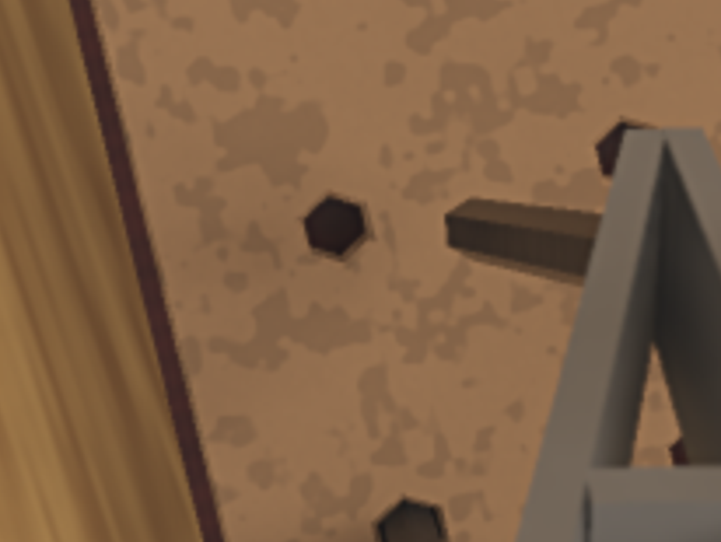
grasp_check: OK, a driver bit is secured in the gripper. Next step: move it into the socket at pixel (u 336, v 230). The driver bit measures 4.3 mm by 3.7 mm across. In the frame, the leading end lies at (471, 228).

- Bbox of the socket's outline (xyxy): [303, 198, 368, 263]
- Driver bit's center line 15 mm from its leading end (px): (530, 239)
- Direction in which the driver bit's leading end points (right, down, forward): [-0.15, 0.17, 0.97]
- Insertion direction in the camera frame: [-0.04, 0.00, 1.00]
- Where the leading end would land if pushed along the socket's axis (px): (451, 197)
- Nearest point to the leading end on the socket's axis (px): (347, 264)

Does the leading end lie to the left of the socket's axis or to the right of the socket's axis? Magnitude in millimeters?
8.6 mm right

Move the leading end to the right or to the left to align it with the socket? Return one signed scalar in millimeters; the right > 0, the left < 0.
-8.6

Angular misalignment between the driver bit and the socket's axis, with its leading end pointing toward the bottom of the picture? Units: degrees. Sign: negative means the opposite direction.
+10

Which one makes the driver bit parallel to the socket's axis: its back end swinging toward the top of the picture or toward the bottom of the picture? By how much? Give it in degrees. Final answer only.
10° down

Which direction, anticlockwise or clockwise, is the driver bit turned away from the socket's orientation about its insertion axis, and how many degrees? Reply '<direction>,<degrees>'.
clockwise,13

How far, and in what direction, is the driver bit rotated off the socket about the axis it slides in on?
13 degrees clockwise

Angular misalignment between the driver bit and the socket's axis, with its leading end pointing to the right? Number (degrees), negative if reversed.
-6
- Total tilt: 12°
